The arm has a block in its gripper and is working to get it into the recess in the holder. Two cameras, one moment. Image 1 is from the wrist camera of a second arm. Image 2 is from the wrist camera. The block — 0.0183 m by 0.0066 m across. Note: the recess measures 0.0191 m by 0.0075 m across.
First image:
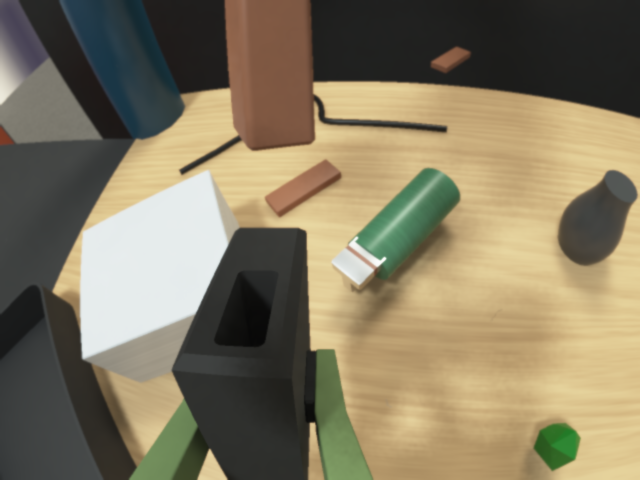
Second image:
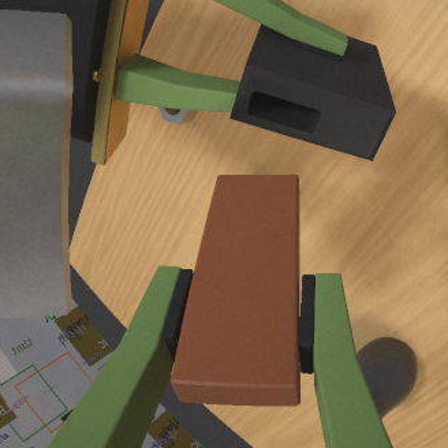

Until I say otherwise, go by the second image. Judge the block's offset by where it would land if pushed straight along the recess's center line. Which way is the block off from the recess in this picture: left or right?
left
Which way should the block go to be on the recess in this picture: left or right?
right
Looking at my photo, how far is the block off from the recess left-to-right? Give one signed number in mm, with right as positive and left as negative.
-3.1 mm
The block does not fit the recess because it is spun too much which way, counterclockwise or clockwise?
counterclockwise
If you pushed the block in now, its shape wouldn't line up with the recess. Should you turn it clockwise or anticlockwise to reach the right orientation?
Turn it clockwise.
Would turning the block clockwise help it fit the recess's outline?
Yes.
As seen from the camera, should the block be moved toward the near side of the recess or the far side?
near
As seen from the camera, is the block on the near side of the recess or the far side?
far
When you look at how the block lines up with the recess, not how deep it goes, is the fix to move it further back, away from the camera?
No
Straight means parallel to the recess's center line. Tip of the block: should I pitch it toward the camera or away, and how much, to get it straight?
Toward, 1.6°
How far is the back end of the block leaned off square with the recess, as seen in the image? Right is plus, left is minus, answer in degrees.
1.7°
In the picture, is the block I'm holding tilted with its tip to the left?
Yes
